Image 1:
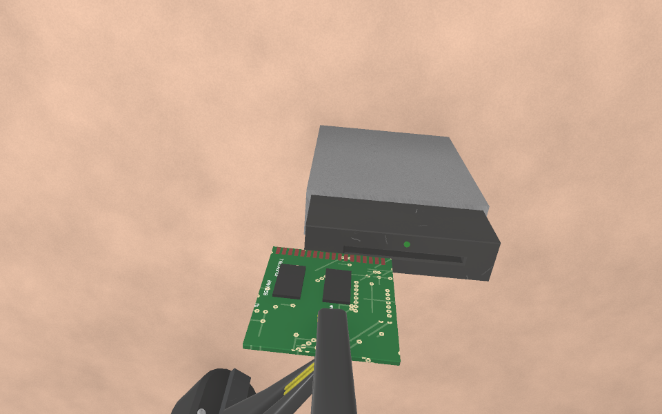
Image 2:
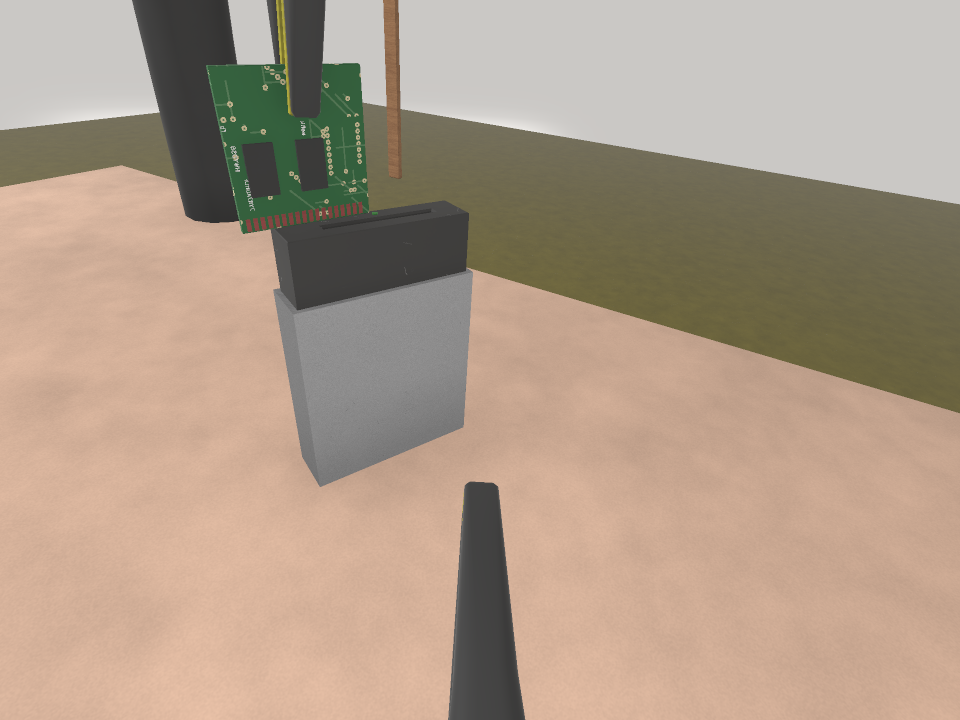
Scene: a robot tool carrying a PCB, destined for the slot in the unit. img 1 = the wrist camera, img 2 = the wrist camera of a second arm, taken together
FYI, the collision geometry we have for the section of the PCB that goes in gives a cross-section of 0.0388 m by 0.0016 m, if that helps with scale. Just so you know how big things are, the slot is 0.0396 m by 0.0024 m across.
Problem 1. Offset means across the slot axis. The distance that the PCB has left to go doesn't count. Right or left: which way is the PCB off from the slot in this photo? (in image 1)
It's off to the left.
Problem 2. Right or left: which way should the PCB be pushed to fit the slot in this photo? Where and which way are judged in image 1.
It should be pushed to the right.
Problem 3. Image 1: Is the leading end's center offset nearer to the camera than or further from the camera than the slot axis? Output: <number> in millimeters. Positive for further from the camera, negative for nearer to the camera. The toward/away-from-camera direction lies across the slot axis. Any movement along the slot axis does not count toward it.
-3.7
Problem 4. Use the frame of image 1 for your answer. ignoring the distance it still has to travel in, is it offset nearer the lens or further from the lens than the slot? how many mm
nearer the lens, 3.7 mm
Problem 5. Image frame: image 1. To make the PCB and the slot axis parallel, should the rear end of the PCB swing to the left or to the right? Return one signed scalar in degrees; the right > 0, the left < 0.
1
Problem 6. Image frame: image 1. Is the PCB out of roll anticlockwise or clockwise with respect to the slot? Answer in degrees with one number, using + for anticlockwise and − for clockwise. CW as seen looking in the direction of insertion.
0
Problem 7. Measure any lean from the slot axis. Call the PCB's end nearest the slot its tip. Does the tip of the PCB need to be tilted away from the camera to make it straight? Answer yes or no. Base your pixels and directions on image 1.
yes
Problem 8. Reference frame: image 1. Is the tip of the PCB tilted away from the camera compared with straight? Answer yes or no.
no
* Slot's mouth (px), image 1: [404, 255]
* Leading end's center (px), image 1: [332, 254]
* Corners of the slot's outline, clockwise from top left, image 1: [345, 247], [464, 258], [463, 264], [344, 253]
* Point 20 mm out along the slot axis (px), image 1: [411, 295]
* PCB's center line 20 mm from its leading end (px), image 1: [327, 295]
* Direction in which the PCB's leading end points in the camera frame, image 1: [0.07, -0.50, 0.86]
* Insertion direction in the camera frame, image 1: [0.04, -0.47, 0.88]
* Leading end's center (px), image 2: [309, 222]
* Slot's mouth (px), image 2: [381, 218]
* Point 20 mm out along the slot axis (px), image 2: [378, 154]
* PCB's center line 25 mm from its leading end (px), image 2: [297, 134]
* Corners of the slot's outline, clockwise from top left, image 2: [321, 226], [431, 209], [434, 211], [324, 228]
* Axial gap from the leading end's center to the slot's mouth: 2.4 mm
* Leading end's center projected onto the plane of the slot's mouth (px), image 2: [310, 229]
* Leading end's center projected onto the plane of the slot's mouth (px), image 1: [332, 250]
